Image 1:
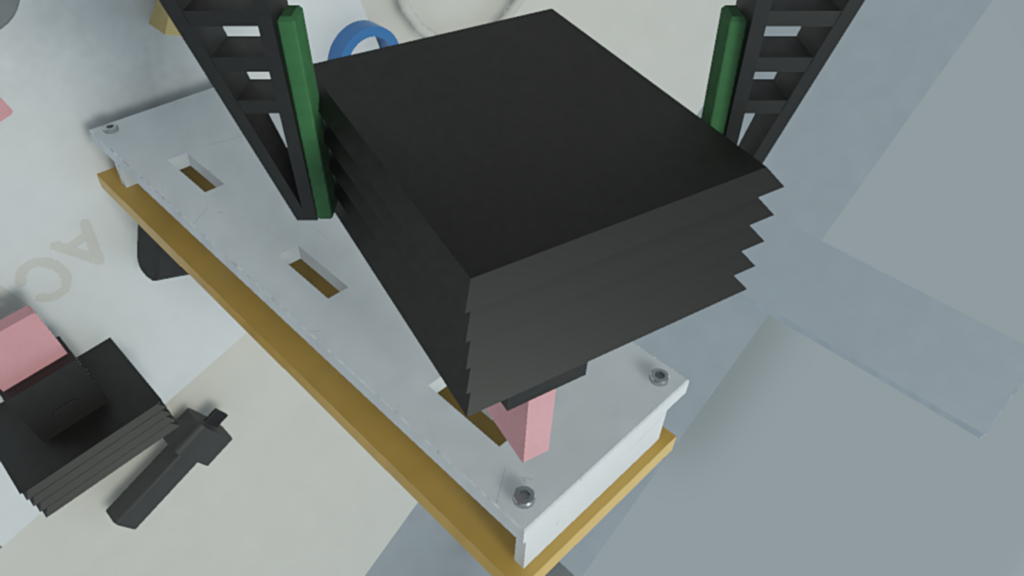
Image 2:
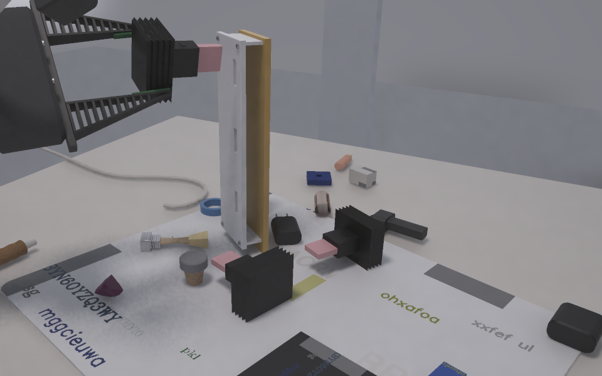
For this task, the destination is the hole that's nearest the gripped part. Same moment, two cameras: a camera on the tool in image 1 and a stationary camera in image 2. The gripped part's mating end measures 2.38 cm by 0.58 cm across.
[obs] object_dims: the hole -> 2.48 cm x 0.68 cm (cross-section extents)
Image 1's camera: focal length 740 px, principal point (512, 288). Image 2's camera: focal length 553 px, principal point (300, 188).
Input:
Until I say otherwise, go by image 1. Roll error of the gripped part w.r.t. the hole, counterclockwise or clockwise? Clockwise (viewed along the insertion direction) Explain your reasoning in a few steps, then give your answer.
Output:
Across its tip, its midline runs from (494, 421) to (517, 410)
Matched to the hole, that would run from (496, 423) to (515, 408)
So it's rolled about 15° clockwise
Answer: Clockwise
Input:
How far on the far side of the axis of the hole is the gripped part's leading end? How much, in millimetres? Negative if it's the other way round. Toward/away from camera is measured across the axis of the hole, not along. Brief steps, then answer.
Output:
Image 1: tip at (505, 416), hole at (473, 407)
Image 2: tip at (220, 57), hole at (234, 72)
Let g be the gap along the axis, d the offset away from image 1's camera, and s the offset to the right in image 1
s ≈ 7.4 mm
In image 1 it looks -1.9 mm out along the axis: 0.62 g + 0.79 d - 0.03 s = -1.9
In image 2 it looks 11.6 mm out along the axis: 0.93 g + 0.32 d + 0.2 s = 11.6
Solving: g = 15.9 mm, d = -14.6 mm
Answer: -14.6
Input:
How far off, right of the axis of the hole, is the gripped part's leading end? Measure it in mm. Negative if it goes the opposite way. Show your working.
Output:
Tip at (505, 416), hole at (473, 407)
Gap along the axis ≈ 15.9 mm
Pushed straight in, it lands at (503, 459)
Its miss has a component of 31.9 px right
Scale that way ≈ 4.32 px/mm
Offset = 31.9 / 4.32 = 7.4 mm
Answer: 7.4
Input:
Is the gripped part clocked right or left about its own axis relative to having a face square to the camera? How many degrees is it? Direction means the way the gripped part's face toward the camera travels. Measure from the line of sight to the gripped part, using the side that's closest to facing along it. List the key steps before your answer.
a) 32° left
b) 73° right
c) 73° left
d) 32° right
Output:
Across its tip, its midline runs from (494, 421) to (517, 410)
Square to the camera, that would run from (492, 415) to (519, 416)
So it's rolled about 32° right
Answer: d
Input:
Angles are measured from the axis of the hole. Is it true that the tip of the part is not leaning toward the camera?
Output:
Yes
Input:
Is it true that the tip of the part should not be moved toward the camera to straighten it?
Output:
No
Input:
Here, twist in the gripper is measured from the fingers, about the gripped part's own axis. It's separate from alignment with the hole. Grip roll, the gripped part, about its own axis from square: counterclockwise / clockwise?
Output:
Counterclockwise
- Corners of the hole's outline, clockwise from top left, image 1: (428, 385), (449, 370), (520, 430), (499, 446)
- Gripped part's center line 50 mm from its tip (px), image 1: (514, 236)
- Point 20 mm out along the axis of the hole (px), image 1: (473, 350)
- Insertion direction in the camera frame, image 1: [-0.04, 0.73, 0.68]
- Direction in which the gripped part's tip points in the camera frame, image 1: [-0.03, 0.71, 0.71]
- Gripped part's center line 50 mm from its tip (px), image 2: (165, 59)
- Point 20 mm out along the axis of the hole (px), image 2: (214, 74)
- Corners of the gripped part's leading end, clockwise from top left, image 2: (220, 44), (222, 46), (220, 70), (217, 67)
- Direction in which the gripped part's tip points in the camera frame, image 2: [0.86, -0.15, 0.49]
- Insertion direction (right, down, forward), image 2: [0.88, -0.16, 0.45]
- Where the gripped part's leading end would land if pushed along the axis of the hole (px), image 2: (236, 56)
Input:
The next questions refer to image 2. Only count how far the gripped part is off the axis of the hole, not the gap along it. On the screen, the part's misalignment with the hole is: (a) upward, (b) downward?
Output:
(a) upward
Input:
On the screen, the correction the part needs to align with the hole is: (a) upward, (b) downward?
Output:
(b) downward
